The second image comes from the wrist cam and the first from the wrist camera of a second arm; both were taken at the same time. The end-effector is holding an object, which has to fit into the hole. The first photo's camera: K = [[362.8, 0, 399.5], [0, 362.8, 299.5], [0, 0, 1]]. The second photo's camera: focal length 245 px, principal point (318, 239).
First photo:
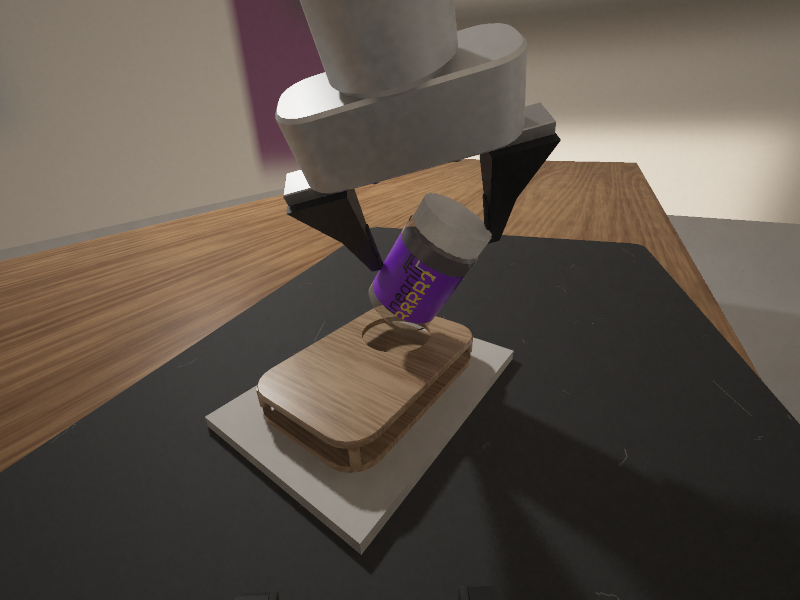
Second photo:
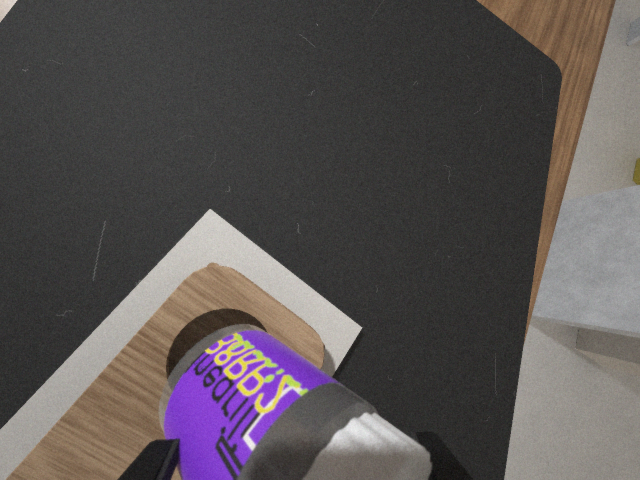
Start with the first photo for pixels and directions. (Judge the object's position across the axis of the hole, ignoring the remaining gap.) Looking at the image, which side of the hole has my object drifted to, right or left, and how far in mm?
Right, 2.2 mm
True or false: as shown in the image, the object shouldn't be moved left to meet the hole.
False
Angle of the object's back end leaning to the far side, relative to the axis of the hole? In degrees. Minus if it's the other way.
-13
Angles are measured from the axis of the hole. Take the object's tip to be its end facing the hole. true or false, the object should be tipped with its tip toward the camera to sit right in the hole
true
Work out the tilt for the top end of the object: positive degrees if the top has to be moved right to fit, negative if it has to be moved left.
-28°
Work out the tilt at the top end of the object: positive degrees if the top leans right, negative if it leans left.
+28°
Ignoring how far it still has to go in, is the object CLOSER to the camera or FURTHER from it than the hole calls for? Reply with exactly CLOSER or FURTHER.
CLOSER
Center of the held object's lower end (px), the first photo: (398, 306)
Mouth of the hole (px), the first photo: (396, 333)
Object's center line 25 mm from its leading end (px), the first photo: (418, 276)
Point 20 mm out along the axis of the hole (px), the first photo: (395, 305)
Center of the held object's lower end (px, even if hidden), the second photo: (224, 379)
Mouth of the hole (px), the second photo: (222, 359)
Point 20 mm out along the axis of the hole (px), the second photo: (217, 378)
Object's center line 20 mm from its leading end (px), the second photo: (251, 411)
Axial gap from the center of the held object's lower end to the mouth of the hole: 19.5 mm
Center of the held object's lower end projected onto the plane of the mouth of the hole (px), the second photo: (227, 360)
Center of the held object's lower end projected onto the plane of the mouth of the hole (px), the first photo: (399, 333)
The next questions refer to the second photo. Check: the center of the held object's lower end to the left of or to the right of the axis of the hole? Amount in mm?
2.3 mm right
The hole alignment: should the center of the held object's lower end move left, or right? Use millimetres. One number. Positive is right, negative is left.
-2.3
